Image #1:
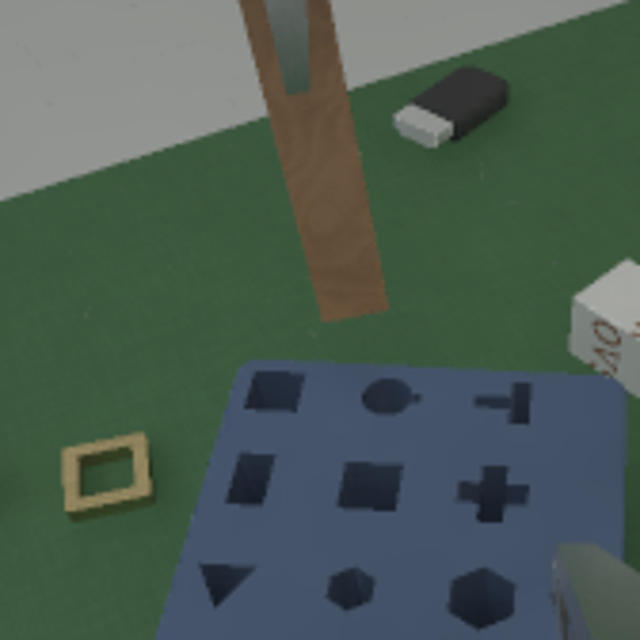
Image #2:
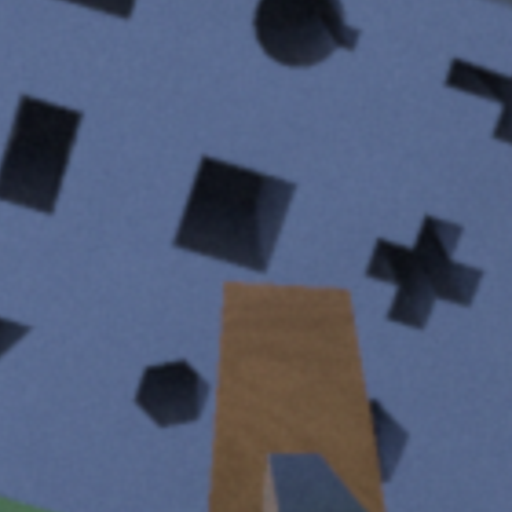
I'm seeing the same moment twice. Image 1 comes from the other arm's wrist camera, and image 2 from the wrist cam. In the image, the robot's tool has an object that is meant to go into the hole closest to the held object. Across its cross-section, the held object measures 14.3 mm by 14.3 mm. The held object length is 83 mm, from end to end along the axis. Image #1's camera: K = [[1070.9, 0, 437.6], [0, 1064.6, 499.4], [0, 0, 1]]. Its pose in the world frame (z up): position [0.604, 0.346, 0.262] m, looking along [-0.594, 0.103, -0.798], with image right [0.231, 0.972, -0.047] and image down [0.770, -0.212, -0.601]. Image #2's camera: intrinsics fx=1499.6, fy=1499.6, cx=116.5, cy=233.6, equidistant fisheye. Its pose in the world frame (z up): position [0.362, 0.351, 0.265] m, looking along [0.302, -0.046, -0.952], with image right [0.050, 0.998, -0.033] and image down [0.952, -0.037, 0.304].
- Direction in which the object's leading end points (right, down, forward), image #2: [0.09, -0.30, 0.95]
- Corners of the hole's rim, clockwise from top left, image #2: [202, 154], [297, 183], [265, 274], [171, 245]
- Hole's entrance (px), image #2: [234, 215]

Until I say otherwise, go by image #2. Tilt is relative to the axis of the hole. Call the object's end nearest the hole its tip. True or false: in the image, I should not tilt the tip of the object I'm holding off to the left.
False

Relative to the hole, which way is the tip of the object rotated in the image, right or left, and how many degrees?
Right, 3 degrees
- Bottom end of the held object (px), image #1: [352, 296]

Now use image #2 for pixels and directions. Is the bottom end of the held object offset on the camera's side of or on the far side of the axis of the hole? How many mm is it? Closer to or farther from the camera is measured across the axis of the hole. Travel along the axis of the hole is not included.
Camera's side, 3.2 mm

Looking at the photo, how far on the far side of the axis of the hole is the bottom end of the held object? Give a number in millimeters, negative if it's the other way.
-3.2
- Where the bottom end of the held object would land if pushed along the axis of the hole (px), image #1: [379, 473]
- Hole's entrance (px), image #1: [370, 486]
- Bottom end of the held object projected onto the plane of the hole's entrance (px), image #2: [253, 191]

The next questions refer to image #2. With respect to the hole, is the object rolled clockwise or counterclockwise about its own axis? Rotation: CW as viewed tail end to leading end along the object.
Counterclockwise

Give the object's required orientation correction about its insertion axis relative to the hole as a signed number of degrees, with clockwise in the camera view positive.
15°
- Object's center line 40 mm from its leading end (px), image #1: [317, 138]
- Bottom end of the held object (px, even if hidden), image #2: [282, 341]
